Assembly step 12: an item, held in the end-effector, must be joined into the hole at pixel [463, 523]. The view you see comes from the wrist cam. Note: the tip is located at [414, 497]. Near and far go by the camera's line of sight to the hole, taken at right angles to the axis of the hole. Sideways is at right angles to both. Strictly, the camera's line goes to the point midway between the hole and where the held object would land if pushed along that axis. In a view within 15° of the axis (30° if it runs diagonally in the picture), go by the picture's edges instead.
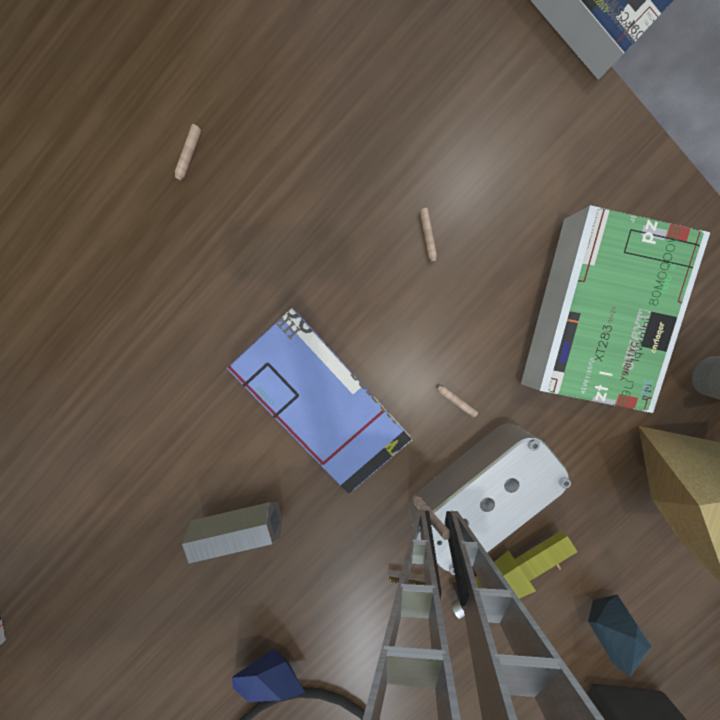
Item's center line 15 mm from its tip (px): [430, 516]
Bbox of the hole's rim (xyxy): [457, 518, 468, 529]
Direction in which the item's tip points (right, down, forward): [-0.31, -0.08, 0.95]
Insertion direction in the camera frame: [-0.02, -0.11, 0.99]
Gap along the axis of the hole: 1 mm
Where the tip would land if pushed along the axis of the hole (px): [414, 497]
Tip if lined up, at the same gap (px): [463, 524]
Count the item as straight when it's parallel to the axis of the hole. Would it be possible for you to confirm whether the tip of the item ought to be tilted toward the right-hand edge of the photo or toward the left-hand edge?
It ought to be tilted toward the right-hand edge.
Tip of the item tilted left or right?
Left
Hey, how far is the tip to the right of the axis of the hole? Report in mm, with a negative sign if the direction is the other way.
-17
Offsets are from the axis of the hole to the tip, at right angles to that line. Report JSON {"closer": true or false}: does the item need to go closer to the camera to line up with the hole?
{"closer": false}
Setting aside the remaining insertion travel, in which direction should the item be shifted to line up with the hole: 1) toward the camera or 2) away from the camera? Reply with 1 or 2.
2
